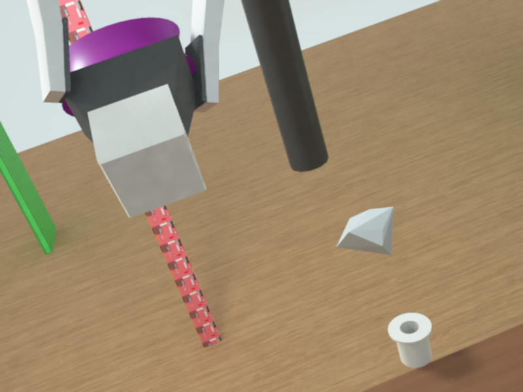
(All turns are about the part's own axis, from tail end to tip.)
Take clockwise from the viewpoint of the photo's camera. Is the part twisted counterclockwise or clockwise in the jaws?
Counterclockwise
